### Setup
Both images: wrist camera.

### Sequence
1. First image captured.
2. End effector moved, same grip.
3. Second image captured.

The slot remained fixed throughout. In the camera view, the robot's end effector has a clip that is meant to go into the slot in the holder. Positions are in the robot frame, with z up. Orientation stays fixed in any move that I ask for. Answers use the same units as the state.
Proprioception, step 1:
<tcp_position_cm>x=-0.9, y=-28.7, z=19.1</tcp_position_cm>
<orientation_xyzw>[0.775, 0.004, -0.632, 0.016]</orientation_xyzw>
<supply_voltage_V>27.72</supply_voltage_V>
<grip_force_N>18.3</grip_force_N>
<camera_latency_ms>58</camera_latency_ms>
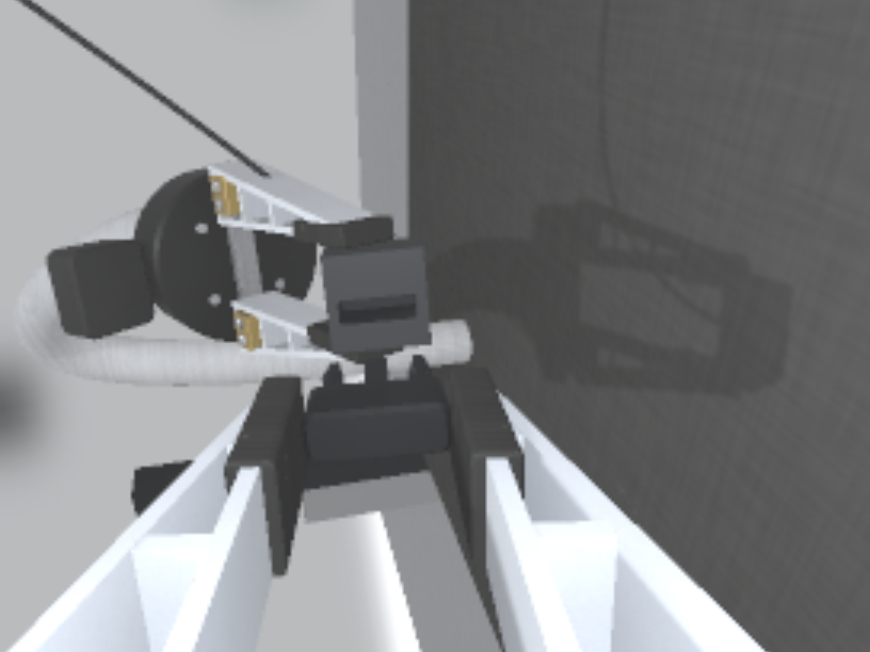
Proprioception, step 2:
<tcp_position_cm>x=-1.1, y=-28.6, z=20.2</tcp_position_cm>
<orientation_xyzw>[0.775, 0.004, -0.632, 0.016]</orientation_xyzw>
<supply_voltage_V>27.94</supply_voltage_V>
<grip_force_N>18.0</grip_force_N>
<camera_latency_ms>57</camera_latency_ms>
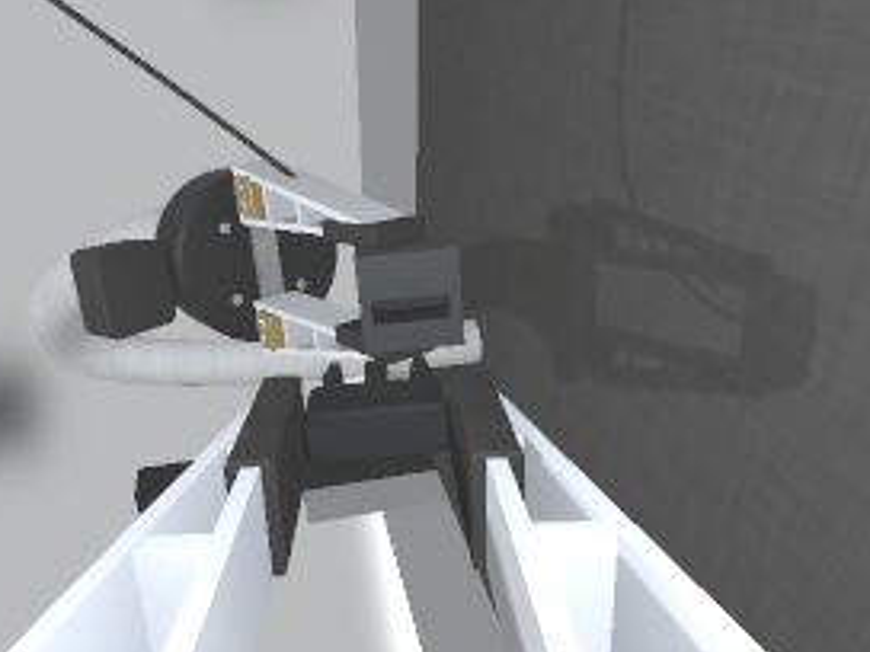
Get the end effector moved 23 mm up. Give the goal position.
x=-1.1, y=-28.6, z=22.5
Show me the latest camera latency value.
57 ms
